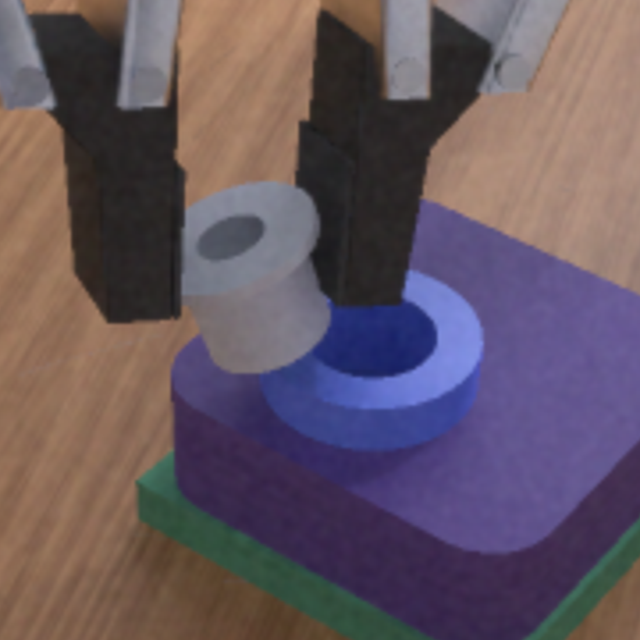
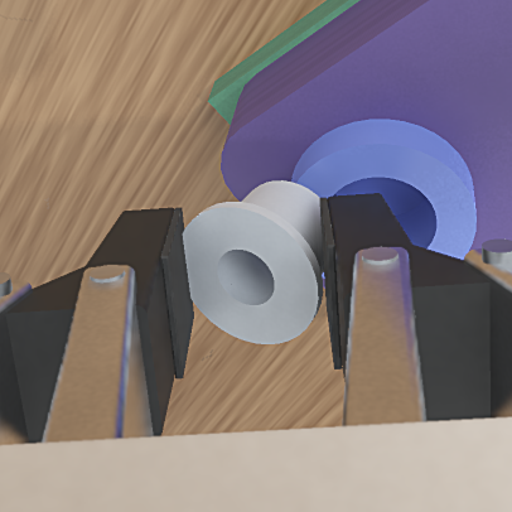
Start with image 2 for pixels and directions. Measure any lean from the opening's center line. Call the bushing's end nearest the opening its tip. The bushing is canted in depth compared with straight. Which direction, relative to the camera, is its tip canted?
Away from the camera
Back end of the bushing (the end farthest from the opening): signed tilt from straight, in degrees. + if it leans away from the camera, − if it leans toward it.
-6.3°
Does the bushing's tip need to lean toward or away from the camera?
It needs to lean toward the camera.
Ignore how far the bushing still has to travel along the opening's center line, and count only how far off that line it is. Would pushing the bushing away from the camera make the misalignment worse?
Yes
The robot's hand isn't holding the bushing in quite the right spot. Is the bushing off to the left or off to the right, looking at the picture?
It's off to the left.
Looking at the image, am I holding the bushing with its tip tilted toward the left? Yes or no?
No
